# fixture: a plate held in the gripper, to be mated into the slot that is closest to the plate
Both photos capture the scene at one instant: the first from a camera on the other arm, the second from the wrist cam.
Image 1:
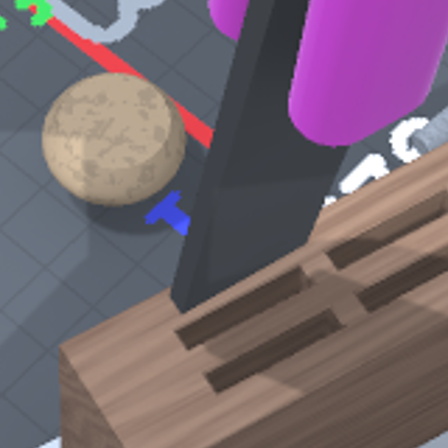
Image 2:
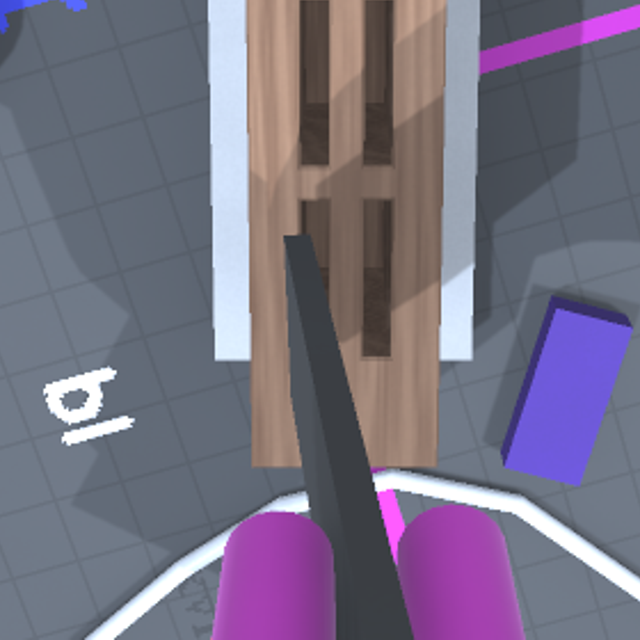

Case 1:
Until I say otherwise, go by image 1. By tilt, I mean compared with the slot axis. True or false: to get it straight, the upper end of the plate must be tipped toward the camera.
False

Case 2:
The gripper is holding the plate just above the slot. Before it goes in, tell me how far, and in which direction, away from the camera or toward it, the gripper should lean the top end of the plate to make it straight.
4 degrees, away from the camera

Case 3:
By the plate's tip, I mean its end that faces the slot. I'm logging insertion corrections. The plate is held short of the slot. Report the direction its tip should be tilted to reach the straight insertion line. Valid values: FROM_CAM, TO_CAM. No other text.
TO_CAM

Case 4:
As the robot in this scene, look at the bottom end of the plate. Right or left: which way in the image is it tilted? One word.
left

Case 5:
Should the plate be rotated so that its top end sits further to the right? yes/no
no

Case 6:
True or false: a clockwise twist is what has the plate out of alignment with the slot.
False

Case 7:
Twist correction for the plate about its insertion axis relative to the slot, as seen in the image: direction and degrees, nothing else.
clockwise 2°

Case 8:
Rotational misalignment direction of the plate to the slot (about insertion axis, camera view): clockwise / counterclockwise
counterclockwise

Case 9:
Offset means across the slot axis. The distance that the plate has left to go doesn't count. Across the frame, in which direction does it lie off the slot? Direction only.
left
